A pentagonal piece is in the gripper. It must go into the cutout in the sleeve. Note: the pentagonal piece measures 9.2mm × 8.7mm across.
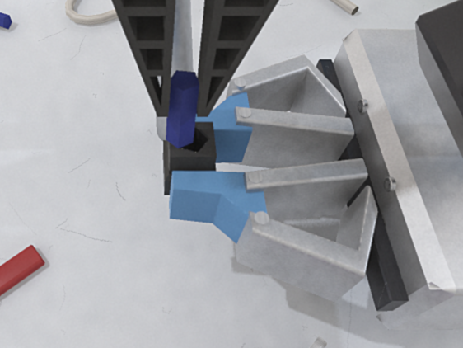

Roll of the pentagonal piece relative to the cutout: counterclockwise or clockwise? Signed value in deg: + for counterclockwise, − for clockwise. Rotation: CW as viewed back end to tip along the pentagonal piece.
-27

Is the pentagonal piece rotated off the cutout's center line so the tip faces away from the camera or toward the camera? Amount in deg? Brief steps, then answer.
If it were straight, the pentagonal piece would be seen about 39° from end-on
It's seen about 43° from end-on
Its back end leans 43 - 39 = 4° away from the camera, so its tip points toward the camera
Answer: 4 degrees toward

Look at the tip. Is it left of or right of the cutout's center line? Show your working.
Tip at (179, 137), cutout at (191, 138)
Gap along the axis ≈ 0.4 mm
Pushed straight in, it lands at (179, 138)
Its miss has a component of 12.4 px left
Scale that way ≈ 2.97 px/mm
Offset = 12.4 / 2.97 = 4.2 mm
Answer: left

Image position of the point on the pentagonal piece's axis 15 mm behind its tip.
(182, 104)

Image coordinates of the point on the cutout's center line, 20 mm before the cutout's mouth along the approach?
(196, 97)

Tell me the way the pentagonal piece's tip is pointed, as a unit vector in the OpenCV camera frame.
[-0.01, 0.58, 0.81]

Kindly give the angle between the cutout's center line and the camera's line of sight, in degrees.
39

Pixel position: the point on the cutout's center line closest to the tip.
(192, 138)

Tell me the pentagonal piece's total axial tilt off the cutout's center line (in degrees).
4
